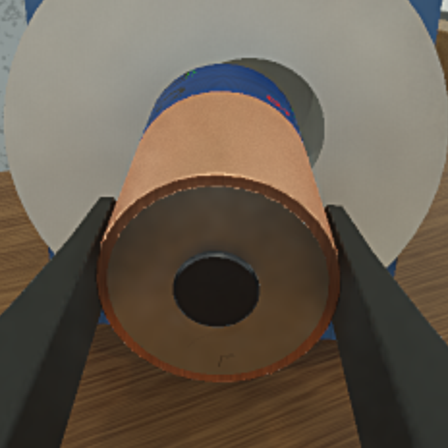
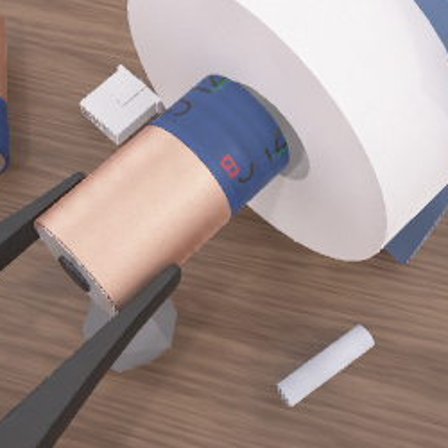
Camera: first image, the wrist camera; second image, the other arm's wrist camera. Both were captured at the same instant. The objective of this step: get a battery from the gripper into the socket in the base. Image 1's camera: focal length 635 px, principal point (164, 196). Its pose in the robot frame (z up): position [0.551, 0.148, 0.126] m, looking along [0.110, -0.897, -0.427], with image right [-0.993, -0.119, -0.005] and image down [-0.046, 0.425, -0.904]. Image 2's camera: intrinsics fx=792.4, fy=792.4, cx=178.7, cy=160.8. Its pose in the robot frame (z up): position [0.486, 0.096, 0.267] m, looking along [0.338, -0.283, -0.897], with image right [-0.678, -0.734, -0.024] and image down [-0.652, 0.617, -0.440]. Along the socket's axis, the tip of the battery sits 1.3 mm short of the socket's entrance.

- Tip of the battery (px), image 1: (221, 137)
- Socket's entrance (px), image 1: (247, 133)
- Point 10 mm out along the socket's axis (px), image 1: (247, 149)
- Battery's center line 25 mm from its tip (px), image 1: (219, 181)
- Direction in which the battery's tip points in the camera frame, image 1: [0.09, -0.42, 0.90]
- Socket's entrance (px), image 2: (263, 131)
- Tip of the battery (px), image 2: (245, 122)
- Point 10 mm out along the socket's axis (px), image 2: (237, 154)
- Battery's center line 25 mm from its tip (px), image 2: (179, 180)
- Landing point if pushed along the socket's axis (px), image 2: (248, 119)
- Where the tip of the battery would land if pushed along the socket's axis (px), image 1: (221, 135)

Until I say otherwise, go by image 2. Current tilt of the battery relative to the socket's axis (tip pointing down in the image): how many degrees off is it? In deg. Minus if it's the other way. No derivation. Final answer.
-1

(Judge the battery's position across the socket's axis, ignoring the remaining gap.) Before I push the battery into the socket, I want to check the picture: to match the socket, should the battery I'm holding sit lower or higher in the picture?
lower

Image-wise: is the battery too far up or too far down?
Too far up

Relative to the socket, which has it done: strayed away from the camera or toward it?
away

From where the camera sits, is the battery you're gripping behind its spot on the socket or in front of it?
Behind
